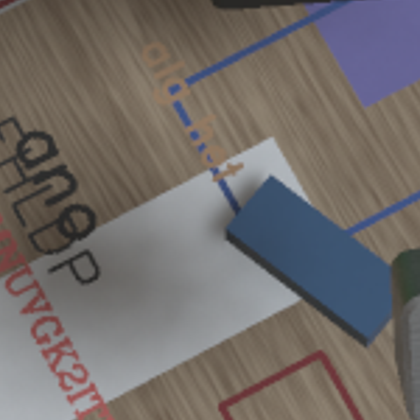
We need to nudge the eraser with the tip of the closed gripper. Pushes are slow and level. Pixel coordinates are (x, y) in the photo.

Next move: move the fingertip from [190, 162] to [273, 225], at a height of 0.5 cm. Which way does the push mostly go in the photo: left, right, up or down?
right

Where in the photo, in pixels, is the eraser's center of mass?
[318, 261]

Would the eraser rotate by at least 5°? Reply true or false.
false
